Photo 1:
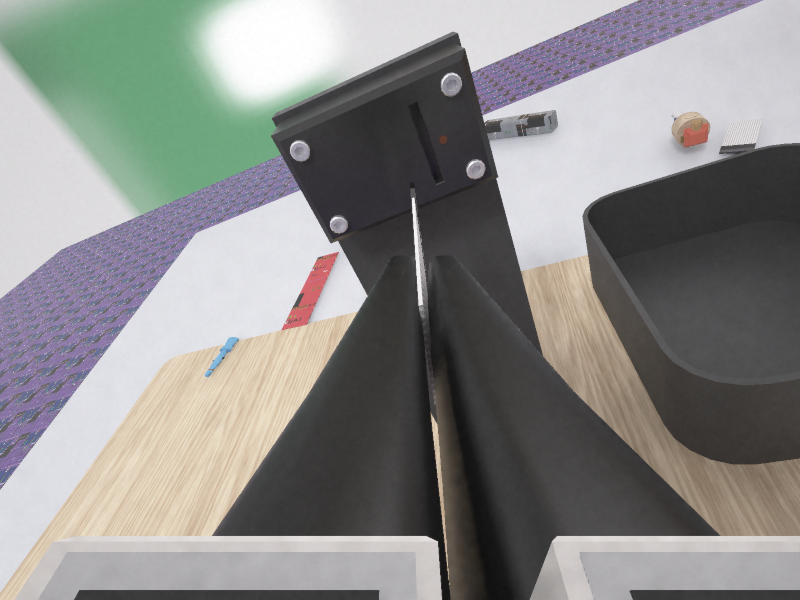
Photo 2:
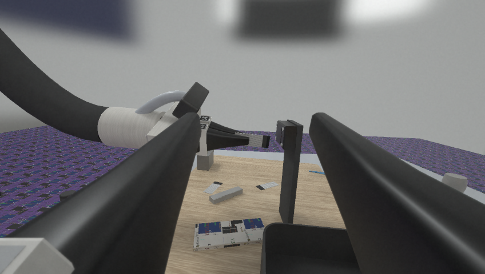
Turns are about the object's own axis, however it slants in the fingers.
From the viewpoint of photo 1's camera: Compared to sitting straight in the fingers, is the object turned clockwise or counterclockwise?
Counterclockwise
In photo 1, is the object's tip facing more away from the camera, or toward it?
Away
